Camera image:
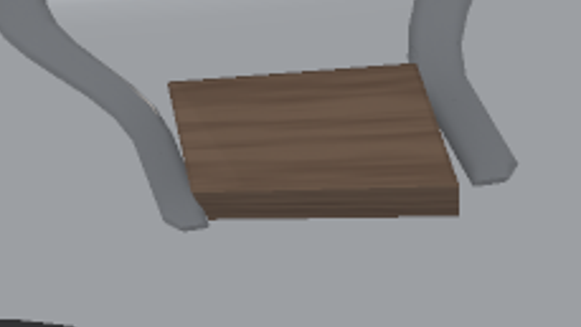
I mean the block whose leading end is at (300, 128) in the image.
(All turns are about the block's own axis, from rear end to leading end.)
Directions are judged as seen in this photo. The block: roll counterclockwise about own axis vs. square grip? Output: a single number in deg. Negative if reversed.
-9.2
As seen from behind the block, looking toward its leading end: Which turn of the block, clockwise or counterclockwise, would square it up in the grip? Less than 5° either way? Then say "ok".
clockwise
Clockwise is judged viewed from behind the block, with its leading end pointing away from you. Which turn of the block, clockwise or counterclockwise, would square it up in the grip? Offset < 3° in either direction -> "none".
clockwise
